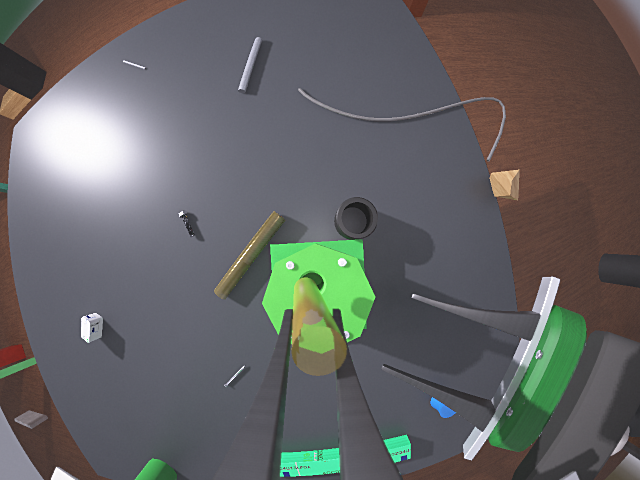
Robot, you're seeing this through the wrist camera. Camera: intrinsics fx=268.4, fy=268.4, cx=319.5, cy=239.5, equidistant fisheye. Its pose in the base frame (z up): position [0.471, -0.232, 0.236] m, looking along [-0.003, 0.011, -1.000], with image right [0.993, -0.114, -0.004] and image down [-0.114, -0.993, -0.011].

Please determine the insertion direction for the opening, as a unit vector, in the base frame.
[0.00, 0.00, -1.00]
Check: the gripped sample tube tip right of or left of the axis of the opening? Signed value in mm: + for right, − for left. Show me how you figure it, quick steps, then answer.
Tip at (305, 288), opening at (312, 284)
Gap along the axis ≈ 15.5 mm
Pushed straight in, it lands at (307, 284)
Its miss has a component of 5.2 px left
Scale that way ≈ 1.6 px/mm
Offset = 5.2 / 1.6 = 3.2 mm
So: -3.2
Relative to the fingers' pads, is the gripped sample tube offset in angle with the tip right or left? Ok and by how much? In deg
left, 5°
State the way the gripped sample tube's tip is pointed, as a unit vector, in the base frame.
[-0.09, 0.01, -1.00]
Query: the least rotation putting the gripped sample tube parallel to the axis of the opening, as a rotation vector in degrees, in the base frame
[-1, -5, 0]
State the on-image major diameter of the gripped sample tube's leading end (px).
21 px
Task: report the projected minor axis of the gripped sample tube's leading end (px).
20 px
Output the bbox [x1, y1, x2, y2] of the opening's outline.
[300, 272, 324, 295]
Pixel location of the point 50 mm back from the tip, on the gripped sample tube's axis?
(310, 310)
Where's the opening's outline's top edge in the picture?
(312, 272)
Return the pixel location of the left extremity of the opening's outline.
(300, 284)
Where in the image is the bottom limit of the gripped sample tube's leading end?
(305, 298)
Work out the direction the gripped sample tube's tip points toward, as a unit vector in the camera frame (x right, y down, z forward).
[-0.09, 0.01, 1.00]
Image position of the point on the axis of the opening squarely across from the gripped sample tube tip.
(311, 288)
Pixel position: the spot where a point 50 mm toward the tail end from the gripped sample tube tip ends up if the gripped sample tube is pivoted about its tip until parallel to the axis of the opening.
(298, 310)
